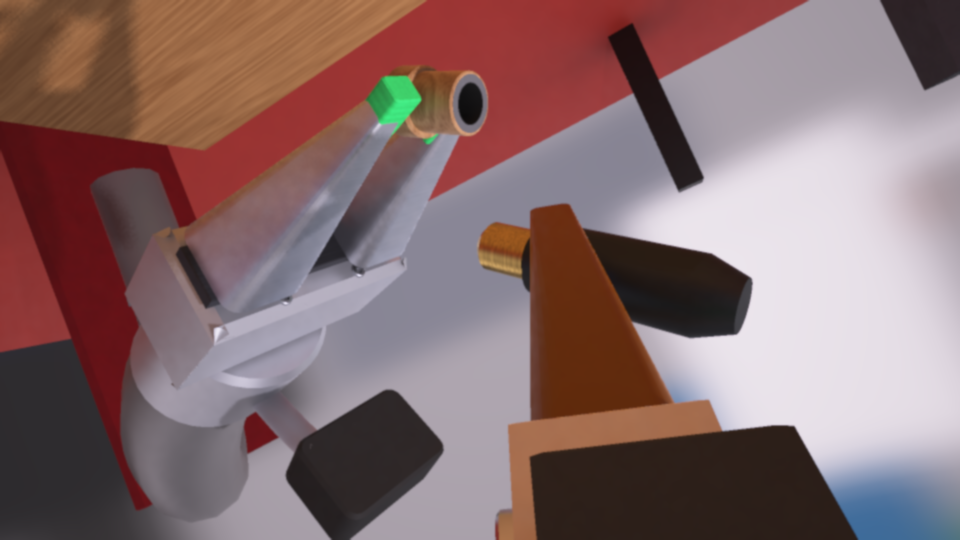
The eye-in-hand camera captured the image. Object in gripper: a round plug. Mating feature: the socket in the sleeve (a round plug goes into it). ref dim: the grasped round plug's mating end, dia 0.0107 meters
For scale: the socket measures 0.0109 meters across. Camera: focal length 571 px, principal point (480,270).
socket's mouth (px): (470,103)
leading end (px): (487,244)
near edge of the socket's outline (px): (457,100)
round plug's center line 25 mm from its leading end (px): (590,269)
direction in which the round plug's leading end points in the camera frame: [-0.80, -0.22, 0.57]
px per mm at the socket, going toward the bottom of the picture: 3.9
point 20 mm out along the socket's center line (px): (535,106)
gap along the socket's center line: 24.8 mm
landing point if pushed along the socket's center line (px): (405,227)
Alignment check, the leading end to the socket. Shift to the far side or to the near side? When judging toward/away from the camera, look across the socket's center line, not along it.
far side
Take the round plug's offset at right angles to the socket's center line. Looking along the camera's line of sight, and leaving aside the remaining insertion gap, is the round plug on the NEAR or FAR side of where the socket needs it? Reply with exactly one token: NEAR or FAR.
NEAR
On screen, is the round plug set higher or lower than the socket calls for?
lower
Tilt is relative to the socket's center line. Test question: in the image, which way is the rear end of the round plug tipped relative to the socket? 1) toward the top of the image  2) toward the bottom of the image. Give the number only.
2
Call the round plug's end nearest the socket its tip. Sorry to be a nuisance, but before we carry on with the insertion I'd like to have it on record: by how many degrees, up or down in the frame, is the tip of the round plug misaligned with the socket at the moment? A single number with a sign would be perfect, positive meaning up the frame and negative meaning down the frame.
+2°
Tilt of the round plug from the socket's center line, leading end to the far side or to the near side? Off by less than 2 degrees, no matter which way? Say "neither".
neither
